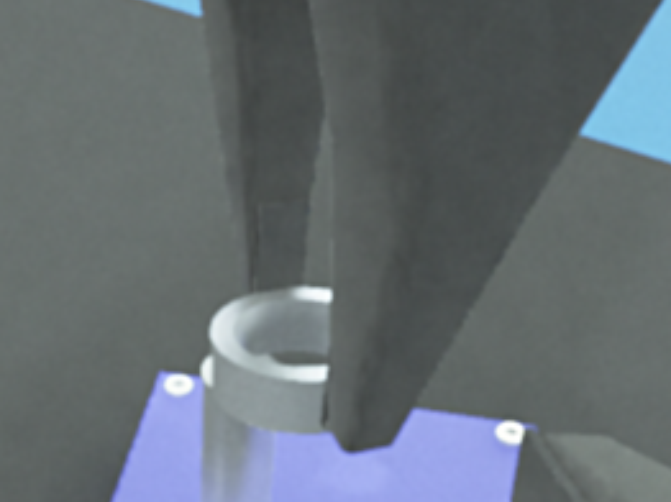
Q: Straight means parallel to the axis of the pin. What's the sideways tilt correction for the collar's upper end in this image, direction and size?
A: Right, 2°
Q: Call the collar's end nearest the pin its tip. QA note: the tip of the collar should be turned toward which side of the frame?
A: Left
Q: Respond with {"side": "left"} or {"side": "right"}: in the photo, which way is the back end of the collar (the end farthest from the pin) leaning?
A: {"side": "left"}
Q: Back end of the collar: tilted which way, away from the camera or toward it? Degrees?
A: Away from the camera, 7°
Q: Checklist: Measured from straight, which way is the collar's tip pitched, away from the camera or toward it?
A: The tip is pitched 7° toward the camera.
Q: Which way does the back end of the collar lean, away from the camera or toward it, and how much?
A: Away from the camera, 7 degrees.
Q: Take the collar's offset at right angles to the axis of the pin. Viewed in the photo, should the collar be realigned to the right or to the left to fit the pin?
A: Left
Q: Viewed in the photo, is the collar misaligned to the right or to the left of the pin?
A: Right
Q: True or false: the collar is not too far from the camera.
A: True
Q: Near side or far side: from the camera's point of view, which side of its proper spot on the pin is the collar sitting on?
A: Near side
